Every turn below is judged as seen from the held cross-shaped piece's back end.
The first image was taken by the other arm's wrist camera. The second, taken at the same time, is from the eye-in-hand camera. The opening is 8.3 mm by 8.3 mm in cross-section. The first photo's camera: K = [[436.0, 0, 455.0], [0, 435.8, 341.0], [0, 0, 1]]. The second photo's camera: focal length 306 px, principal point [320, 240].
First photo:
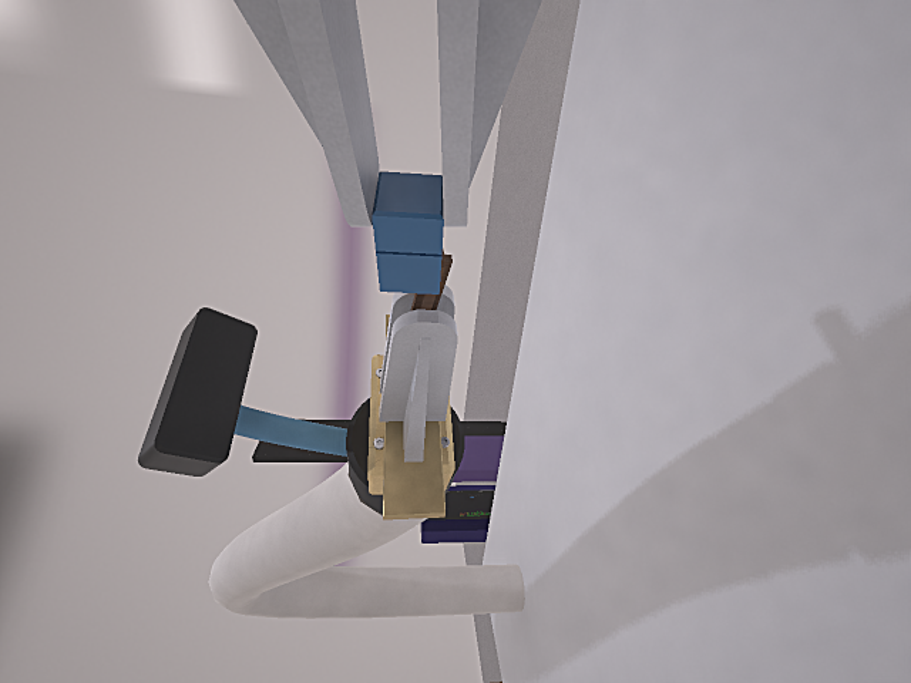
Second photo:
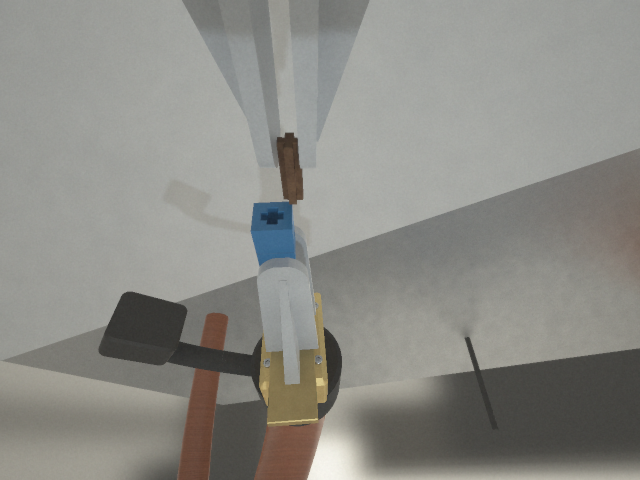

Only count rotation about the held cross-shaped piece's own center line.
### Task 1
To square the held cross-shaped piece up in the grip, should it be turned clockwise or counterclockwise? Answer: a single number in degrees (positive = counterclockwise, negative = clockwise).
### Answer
-0.1
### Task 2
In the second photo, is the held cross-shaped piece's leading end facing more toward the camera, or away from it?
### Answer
Away
